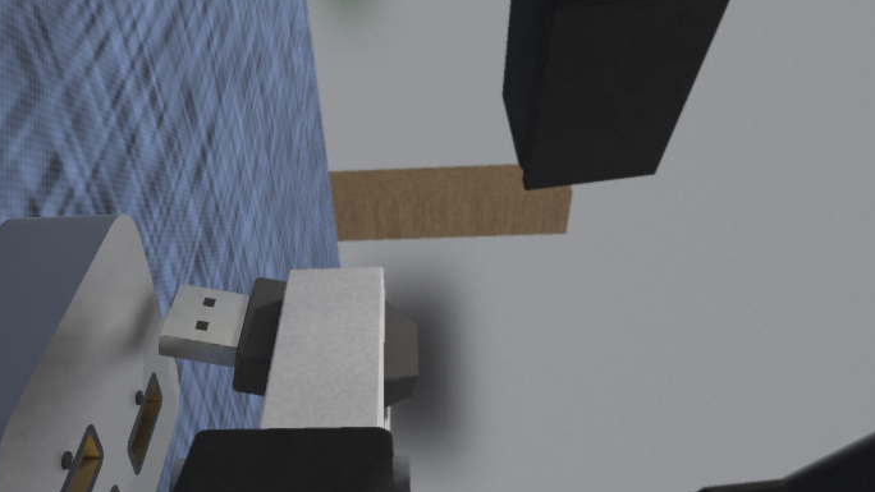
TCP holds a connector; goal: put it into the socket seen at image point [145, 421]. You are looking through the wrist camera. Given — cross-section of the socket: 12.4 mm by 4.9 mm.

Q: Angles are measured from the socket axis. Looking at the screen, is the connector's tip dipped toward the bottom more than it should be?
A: No
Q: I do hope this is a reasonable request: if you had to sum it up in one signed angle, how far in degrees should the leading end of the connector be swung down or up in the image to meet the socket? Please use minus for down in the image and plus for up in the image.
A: -11°
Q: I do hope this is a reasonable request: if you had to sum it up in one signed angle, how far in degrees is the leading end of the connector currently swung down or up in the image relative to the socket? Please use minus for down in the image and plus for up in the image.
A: +11°
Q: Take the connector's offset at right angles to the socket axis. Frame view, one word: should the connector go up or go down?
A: down
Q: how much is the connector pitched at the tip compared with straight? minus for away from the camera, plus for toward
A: +10°
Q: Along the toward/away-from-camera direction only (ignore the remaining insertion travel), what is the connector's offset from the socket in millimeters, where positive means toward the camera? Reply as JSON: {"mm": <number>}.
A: {"mm": -3}
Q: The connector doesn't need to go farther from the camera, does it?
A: No, it doesn't.
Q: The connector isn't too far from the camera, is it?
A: Yes, it is.
